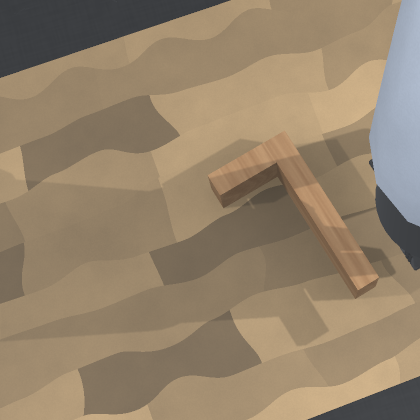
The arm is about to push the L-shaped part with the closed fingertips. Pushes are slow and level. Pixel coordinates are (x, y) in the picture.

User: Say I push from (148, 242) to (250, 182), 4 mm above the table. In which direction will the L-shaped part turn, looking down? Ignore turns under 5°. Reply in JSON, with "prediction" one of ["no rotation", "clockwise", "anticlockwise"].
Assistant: {"prediction": "clockwise"}
